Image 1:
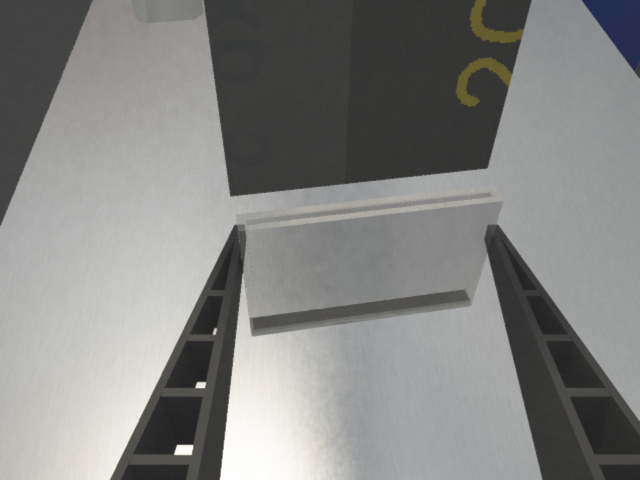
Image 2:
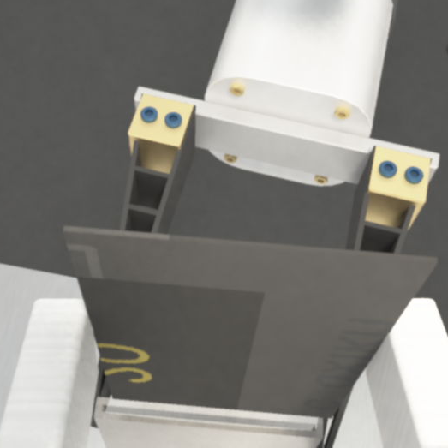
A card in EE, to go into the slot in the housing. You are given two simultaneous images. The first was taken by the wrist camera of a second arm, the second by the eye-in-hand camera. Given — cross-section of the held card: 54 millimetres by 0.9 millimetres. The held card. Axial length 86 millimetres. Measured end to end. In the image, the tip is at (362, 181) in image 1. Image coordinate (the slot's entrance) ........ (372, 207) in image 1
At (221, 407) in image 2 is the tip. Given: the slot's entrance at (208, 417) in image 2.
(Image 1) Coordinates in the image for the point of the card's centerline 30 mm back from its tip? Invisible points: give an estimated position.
(372, 43)
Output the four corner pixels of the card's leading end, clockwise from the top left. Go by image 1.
(236, 193), (479, 167), (481, 169), (237, 196)
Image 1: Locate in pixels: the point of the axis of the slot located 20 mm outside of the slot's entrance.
(379, 130)
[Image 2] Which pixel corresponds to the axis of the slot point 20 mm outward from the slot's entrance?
(211, 394)
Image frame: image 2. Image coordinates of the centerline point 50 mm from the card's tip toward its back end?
(234, 333)
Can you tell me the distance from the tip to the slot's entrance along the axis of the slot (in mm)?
8.1 mm
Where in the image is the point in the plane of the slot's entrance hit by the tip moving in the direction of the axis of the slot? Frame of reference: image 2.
(220, 416)
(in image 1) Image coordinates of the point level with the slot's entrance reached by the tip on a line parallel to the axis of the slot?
(359, 210)
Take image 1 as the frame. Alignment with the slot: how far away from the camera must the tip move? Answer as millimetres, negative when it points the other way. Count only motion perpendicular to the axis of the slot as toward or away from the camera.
+1.4
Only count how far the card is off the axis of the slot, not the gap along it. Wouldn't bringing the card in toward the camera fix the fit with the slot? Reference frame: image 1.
No
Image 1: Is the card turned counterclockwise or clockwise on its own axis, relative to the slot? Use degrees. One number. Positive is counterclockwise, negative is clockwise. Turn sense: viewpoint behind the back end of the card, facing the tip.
0
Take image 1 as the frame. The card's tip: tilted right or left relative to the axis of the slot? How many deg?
0°
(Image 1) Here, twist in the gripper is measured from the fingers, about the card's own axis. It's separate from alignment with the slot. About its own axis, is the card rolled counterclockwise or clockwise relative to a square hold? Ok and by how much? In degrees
clockwise, 5°
